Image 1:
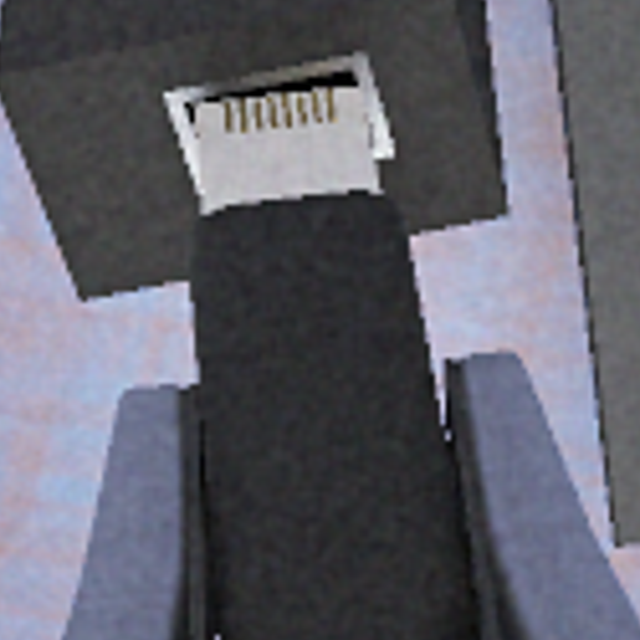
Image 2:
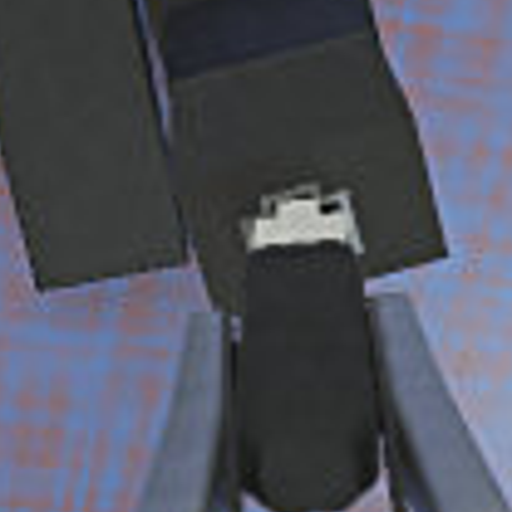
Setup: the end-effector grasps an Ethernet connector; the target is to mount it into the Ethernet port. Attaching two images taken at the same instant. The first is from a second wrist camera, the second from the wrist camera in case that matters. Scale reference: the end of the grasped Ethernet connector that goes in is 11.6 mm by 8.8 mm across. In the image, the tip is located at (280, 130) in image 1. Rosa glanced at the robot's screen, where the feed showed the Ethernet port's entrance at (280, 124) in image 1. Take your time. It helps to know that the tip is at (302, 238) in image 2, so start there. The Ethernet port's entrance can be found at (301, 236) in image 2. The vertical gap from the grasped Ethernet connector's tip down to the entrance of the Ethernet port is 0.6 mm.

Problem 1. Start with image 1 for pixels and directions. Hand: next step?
Tilt the Ethernet connector's back end 5° left, pivoting on its tip. Turn it 10° counterclockwise, as seen from its back end. Then guide it straight in.
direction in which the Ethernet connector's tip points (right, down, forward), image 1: [-0.15, -0.60, 0.79]
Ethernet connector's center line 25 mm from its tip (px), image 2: (304, 328)
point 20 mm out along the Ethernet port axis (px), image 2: (317, 306)
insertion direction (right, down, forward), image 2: [-0.16, -0.36, 0.92]
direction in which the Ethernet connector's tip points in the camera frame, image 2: [-0.08, -0.36, 0.93]
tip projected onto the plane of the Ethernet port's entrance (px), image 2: (301, 236)
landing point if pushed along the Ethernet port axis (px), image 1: (280, 124)

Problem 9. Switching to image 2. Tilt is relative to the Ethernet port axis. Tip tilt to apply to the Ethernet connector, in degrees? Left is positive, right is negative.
+4°

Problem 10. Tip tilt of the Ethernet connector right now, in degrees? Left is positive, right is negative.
-4°
